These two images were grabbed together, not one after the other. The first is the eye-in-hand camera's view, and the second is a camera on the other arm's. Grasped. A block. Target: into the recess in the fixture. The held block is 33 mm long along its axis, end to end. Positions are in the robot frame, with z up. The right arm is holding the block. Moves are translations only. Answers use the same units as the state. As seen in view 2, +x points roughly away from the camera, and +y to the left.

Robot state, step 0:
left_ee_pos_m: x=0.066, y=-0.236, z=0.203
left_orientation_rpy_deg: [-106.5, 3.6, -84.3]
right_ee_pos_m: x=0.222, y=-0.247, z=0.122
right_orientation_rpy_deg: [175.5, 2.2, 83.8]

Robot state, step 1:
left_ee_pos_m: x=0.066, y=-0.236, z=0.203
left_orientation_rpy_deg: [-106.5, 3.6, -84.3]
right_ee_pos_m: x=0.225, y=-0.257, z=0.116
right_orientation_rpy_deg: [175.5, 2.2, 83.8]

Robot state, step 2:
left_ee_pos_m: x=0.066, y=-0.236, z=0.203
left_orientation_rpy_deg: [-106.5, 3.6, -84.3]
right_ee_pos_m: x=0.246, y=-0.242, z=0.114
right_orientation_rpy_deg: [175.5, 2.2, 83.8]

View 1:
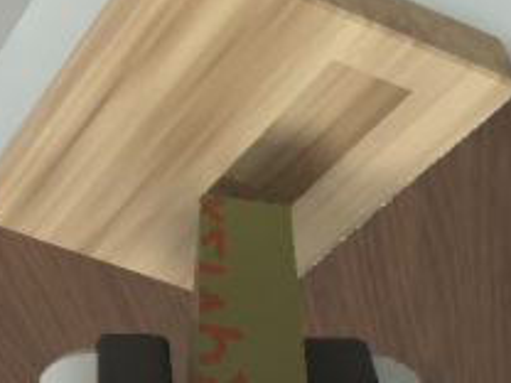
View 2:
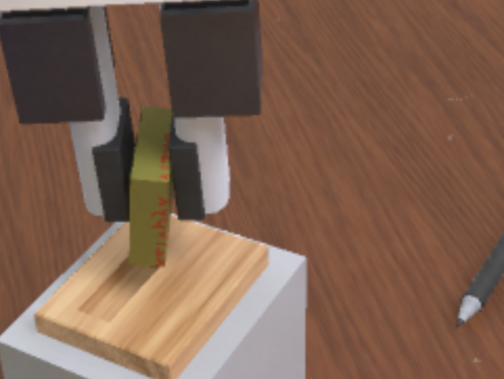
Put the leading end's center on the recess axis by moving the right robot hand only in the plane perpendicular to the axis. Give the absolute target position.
x=0.233, y=-0.233, z=0.114

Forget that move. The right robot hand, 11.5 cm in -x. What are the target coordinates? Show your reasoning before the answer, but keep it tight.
Now at x=0.246, y=-0.242, z=0.114
Move by x=-0.115, y=0.000, z=0.000
x: 0.246 - 0.115 = 0.131
y: -0.242 + 0.000 = -0.242
z: 0.114 + 0.000 = 0.114
So: x=0.131, y=-0.242, z=0.114
